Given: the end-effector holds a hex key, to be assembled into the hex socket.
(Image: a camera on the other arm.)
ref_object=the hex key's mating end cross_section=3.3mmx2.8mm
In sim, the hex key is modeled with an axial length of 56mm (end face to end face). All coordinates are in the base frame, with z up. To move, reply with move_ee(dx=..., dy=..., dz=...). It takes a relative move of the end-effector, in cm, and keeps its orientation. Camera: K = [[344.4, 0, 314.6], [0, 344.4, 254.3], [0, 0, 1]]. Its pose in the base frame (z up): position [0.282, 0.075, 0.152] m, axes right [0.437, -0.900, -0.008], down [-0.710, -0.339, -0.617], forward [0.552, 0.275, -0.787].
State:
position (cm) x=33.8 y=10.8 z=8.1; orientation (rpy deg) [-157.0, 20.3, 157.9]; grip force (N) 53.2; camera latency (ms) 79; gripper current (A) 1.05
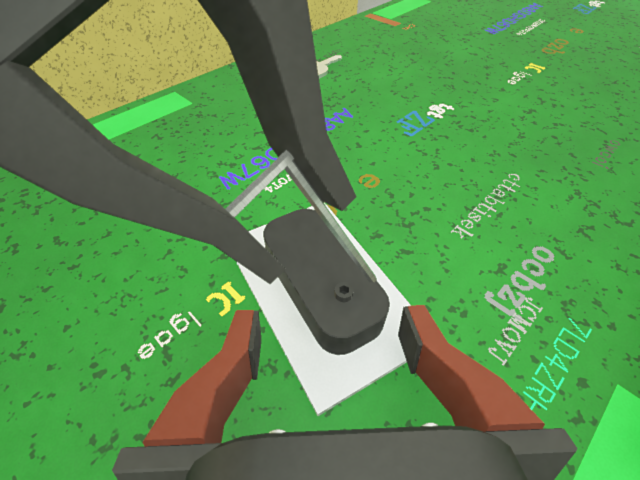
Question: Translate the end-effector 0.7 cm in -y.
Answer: move_ee(dx=0.0, dy=-0.7, dz=0.0)
